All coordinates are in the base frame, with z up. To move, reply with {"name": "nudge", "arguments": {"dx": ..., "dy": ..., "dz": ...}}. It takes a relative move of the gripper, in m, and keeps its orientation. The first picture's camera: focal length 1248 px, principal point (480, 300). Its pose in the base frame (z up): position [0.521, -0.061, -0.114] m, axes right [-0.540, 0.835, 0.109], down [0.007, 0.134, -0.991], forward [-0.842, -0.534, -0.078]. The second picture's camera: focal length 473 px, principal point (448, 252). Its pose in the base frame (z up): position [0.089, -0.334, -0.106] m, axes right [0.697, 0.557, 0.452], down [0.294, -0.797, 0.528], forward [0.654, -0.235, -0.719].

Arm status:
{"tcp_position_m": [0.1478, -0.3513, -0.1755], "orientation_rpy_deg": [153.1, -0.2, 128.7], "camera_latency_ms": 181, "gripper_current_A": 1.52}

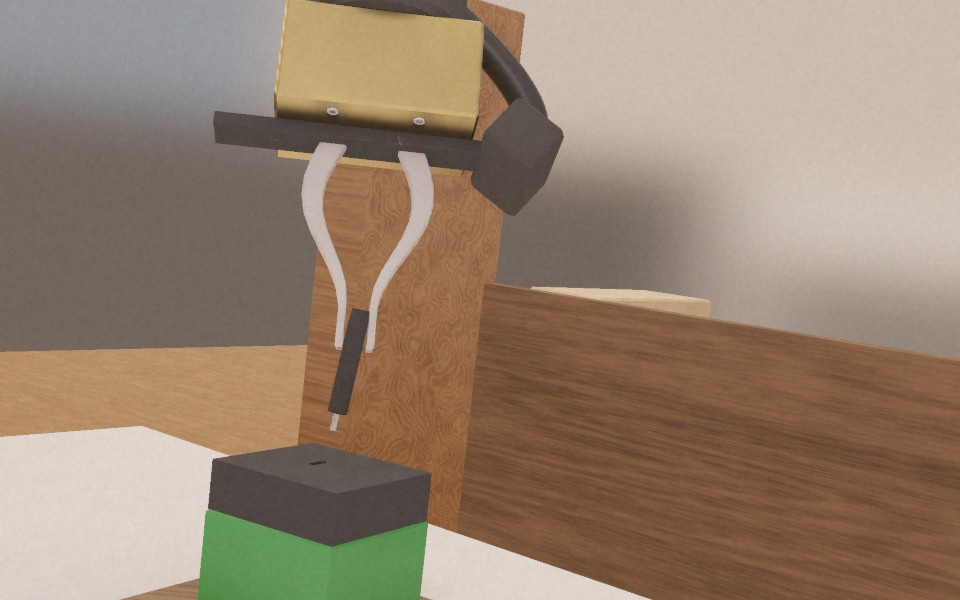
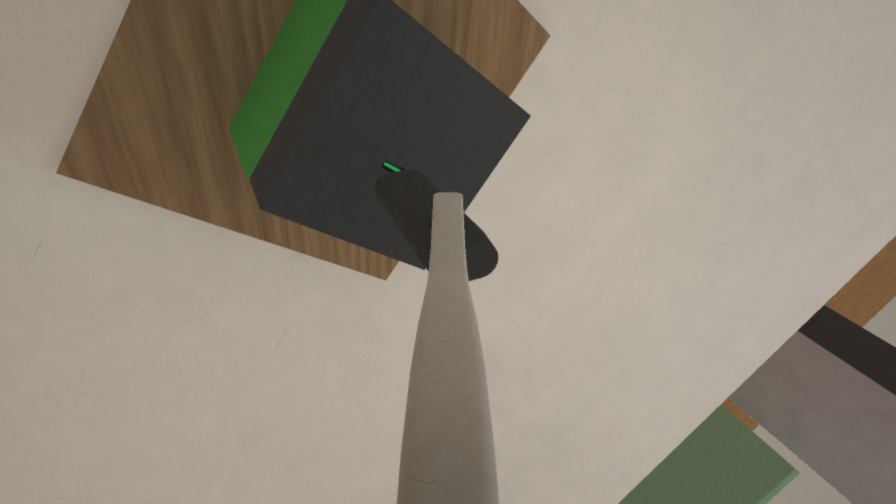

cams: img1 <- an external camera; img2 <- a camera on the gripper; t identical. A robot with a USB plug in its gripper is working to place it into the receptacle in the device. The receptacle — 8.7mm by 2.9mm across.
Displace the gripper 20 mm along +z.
{"name": "nudge", "arguments": {"dx": 0.0000, "dy": 0.0000, "dz": 0.0200}}
